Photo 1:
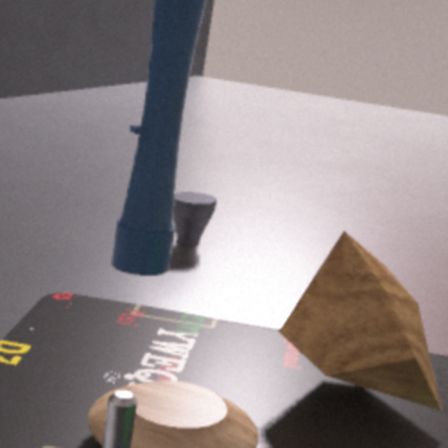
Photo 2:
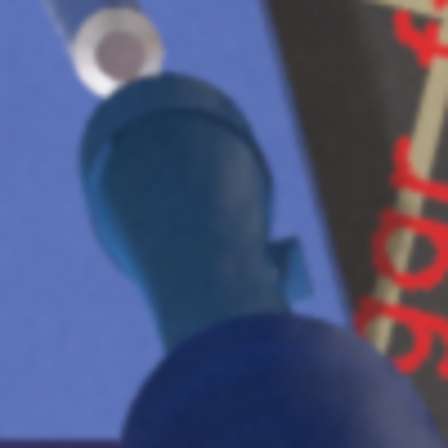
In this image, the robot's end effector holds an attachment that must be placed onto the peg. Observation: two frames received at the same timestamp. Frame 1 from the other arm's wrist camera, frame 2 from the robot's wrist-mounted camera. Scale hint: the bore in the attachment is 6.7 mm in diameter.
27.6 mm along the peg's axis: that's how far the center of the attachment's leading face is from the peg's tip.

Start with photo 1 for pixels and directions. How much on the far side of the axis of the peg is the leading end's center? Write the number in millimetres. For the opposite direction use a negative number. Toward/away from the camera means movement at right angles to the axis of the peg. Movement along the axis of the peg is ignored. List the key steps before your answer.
Photo 1: leading end at (139, 267), peg at (123, 394)
Photo 2: leading end at (168, 162), peg at (120, 56)
Let g be the gap along the axis, d the offset away from photo 1's camera, and s the offset to the right in photo 1
s ≈ -0.1 mm
In photo 1 it looks 25.3 mm out along the axis: 0.89 g + 0.45 d = 25.3
In photo 2 it looks 7.0 mm out along the axis: 0.21 g + 0.8 d - 0.56 s = 7.0
Solving: g = 27.7 mm, d = 1.4 mm
So: 1.4
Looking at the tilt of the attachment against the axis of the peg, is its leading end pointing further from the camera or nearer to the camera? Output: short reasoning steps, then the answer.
Leading end at (139, 267)
30 mm back along its center line: (164, 105)
If it were straight, that would be at (160, 106)
The difference has a component of 1.6 px further from the camera
At about 0.91 px/mm, that's 1.6 / 0.91 = 1.8 mm
Its rear end leans asin(1.8 / 30) = 3° that way, so its leading end points nearer to the camera
So: nearer
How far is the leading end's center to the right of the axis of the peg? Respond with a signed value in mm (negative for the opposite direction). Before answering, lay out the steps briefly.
Leading end at (139, 267), peg at (123, 394)
Gap along the axis ≈ 27.6 mm
Pushed straight on, it lands at (123, 391)
Its miss has a component of 0.5 px to the left
Scale that way ≈ 4.63 px/mm
Offset = 0.5 / 4.63 = 0.1 mm
So: -0.1
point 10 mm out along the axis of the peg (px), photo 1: (129, 351)
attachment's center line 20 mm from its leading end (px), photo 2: (202, 258)
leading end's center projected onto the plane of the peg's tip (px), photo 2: (120, 76)
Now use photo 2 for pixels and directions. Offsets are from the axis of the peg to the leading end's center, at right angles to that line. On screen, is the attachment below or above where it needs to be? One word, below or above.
below
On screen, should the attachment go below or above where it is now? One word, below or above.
above
